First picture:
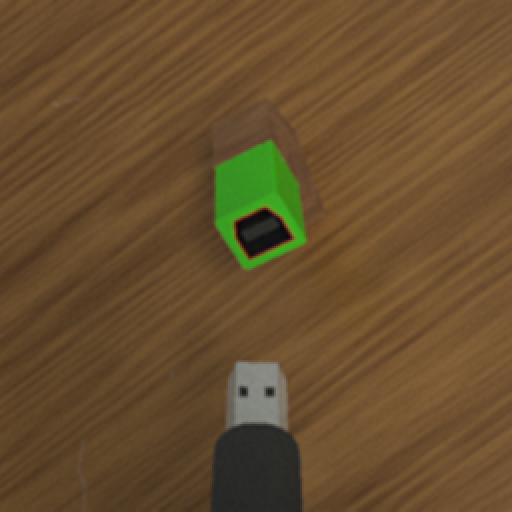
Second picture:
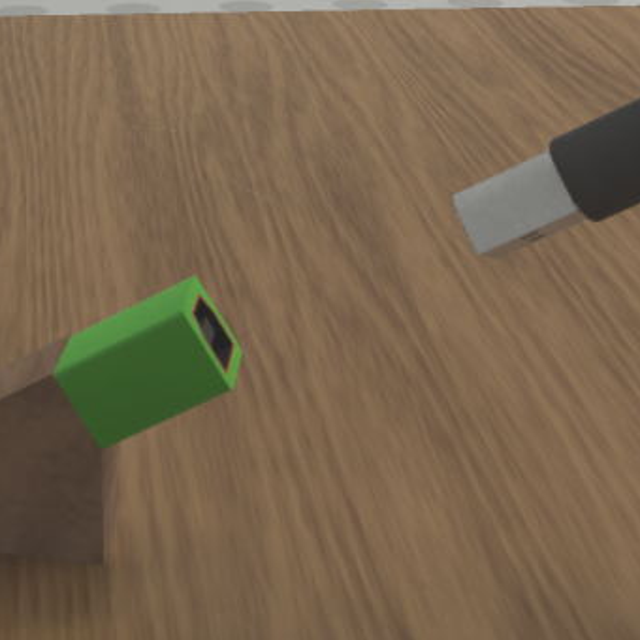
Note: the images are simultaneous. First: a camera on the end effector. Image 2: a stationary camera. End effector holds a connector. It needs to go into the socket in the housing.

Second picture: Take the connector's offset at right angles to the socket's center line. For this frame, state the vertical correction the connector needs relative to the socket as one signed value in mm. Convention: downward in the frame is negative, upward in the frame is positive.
+2.1 mm

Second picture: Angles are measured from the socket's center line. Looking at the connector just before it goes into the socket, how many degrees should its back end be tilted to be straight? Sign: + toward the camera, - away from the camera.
-2.5°

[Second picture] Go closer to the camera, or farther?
Farther.
